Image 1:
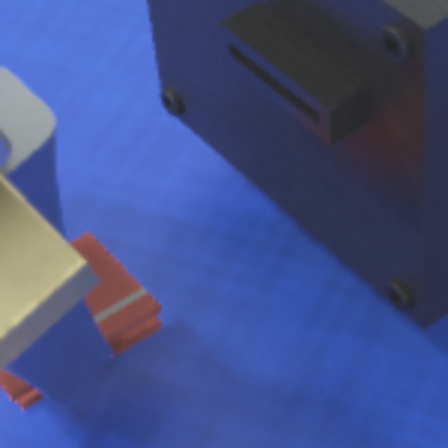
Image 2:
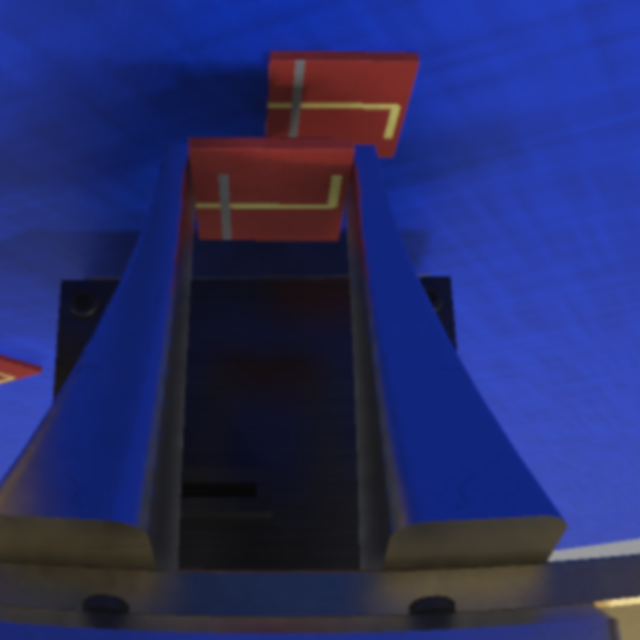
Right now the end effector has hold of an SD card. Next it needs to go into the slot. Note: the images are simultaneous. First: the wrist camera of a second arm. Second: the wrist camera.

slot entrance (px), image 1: (272, 83)
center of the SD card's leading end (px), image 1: (125, 270)
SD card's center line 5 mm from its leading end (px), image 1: (102, 284)
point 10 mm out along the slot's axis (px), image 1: (225, 110)
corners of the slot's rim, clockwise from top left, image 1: (228, 42), (318, 113), (319, 126), (229, 54)
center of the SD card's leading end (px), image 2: (268, 235)
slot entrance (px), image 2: (189, 489)
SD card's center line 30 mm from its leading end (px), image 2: (271, 150)
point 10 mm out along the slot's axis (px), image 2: (185, 480)
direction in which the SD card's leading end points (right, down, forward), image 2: [-0.01, 0.48, 0.88]
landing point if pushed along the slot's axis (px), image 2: (268, 290)
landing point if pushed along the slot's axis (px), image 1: (238, 203)

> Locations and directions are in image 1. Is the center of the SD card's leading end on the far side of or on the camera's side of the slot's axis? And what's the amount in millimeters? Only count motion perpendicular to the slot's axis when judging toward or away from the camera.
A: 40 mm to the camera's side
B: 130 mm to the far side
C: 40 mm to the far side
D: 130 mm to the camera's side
C

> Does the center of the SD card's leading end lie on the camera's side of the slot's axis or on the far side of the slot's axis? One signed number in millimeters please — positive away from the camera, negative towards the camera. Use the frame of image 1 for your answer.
40

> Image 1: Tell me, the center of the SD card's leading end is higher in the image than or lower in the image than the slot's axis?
lower

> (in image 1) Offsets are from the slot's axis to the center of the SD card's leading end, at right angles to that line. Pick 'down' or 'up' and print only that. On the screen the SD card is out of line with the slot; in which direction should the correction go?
up

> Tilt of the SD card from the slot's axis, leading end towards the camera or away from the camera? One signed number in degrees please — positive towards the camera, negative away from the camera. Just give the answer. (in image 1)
1

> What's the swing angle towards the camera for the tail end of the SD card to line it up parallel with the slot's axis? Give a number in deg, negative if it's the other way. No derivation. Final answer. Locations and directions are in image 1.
1
